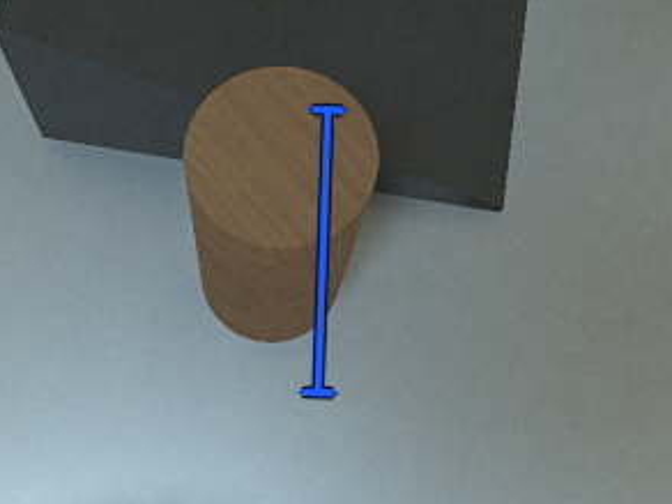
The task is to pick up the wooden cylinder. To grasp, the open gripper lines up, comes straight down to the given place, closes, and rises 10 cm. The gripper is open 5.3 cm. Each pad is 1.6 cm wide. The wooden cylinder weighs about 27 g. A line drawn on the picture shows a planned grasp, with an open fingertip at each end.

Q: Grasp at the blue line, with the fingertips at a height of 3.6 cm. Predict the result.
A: It's held firmly, and lifts cleanly.
